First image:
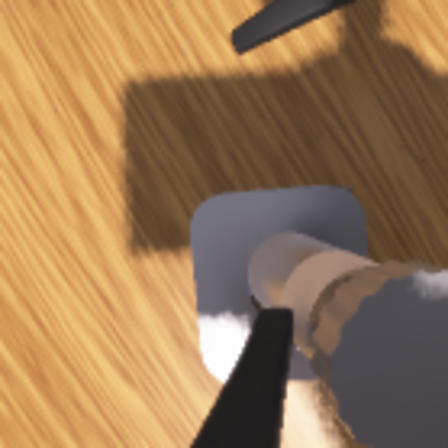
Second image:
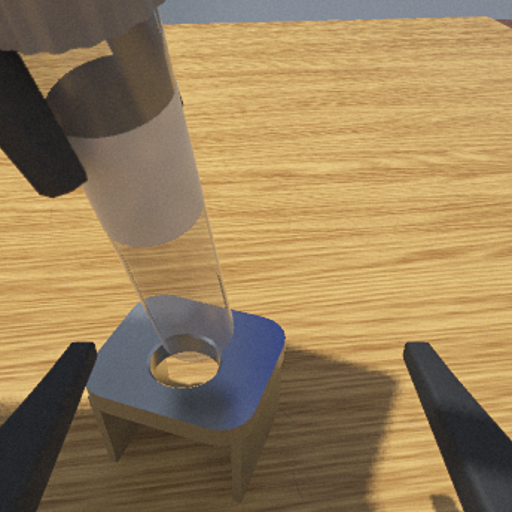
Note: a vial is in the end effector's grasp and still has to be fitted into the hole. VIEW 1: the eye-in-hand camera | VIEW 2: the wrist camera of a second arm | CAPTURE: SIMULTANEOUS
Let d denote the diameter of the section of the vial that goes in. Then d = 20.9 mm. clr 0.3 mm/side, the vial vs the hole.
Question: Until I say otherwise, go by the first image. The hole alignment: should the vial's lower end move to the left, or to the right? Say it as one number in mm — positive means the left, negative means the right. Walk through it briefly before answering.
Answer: Leading end at [287, 273], hole at [291, 287]
Gap along the axis ≈ 14.6 mm
Pushed straight in, it lands at [293, 265]
Its miss has a component of 2.6 px to the right
Scale that way ≈ 3.62 px/mm
Offset = 2.6 / 3.62 = 0.7 mm
So: 0.7
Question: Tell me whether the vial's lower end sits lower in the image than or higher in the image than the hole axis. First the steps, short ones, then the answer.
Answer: Leading end at [287, 273], hole at [291, 287]
Gap along the axis ≈ 14.6 mm
Pushed straight in, it lands at [293, 265]
Its miss has a component of 21.7 px toward the top of the picture
Scale that way ≈ 3.63 px/mm
Offset = 21.7 / 3.63 = 6.0 mm
So: Higher
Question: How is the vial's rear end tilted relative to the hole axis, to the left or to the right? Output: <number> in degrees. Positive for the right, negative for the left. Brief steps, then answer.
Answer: Leading end at [287, 273]
50 mm back along its center line: [337, 307]
If it were straight, that would be at [260, 312]
The difference has a component of 76.2 px to the right
At about 5.3 px/mm, that's 76.2 / 5.3 = 14.4 mm
Its rear end leans asin(14.4 / 50) = 17° that way, so its leading end points to the left
So: 17
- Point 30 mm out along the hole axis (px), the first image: [278, 308]
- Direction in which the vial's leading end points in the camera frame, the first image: [-0.29, -0.21, 0.94]
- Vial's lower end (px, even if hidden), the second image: [197, 331]
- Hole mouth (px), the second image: [184, 359]
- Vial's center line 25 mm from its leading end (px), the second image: [177, 276]
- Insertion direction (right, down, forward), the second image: [-0.01, 0.70, 0.72]
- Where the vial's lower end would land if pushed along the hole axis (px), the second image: [201, 366]
